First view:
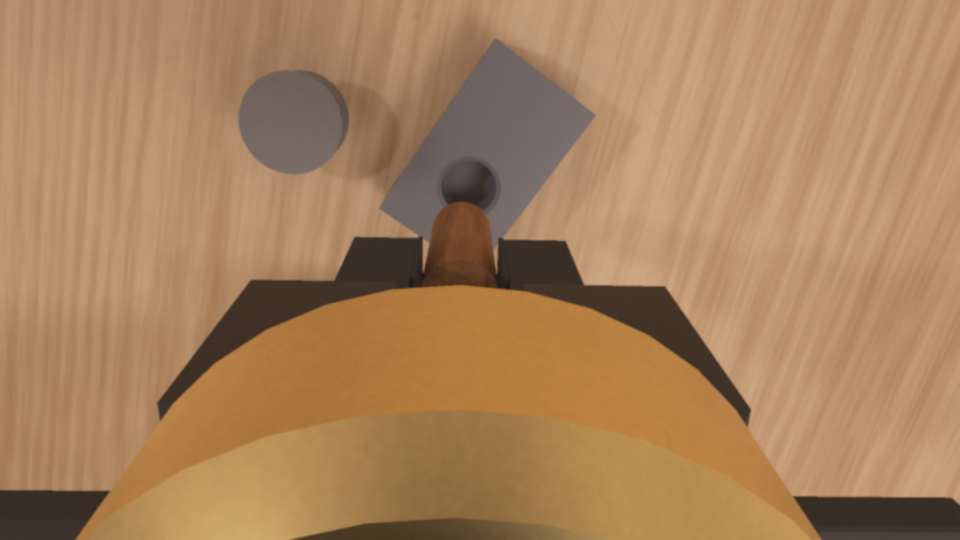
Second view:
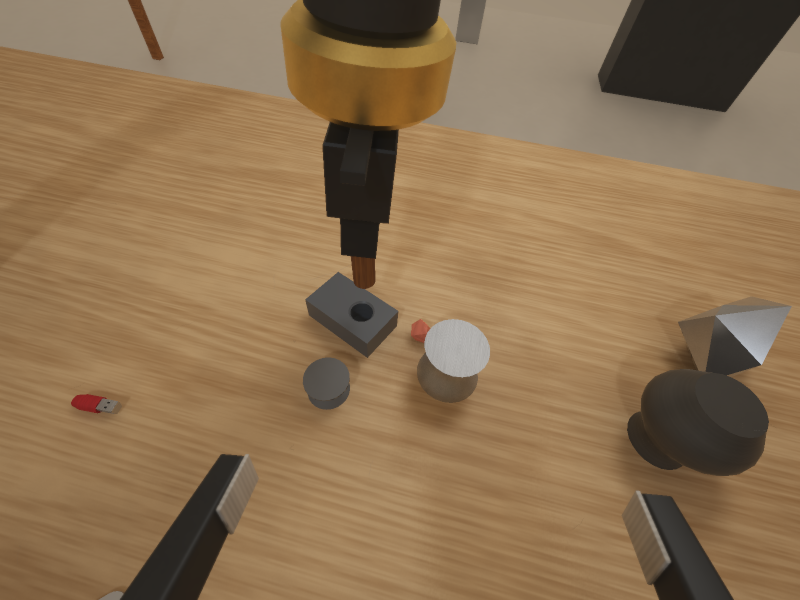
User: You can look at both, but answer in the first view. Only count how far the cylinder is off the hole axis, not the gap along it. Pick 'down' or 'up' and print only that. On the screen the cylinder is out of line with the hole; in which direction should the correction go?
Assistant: up
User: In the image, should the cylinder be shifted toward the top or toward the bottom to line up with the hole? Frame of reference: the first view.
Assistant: Toward the top
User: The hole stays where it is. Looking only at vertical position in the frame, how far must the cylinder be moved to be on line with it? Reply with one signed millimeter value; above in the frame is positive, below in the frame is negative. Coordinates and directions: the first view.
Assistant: +3 mm
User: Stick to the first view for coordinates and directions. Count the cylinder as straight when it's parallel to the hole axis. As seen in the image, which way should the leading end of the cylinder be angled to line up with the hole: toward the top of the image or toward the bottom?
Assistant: top
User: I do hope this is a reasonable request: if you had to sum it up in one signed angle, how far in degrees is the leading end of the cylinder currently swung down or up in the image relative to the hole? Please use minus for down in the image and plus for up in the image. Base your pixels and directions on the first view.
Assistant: -2°
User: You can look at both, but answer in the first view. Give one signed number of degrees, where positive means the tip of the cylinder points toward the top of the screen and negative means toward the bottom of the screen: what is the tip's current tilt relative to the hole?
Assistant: -2
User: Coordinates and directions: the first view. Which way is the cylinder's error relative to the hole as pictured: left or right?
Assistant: Left
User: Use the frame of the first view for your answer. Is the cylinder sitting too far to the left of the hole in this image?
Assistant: Yes
